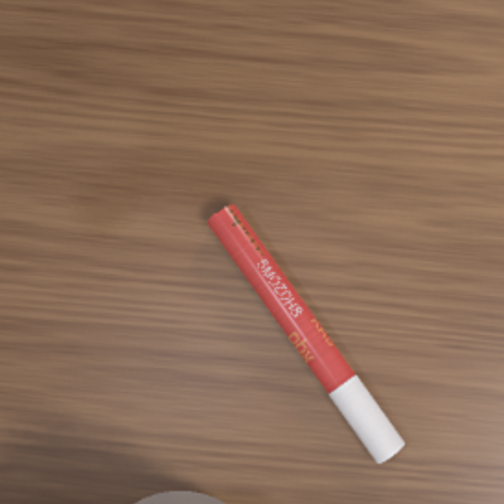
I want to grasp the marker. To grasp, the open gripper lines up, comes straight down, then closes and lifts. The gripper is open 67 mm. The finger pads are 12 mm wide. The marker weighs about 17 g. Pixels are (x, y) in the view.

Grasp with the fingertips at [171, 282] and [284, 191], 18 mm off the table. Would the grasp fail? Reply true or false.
true
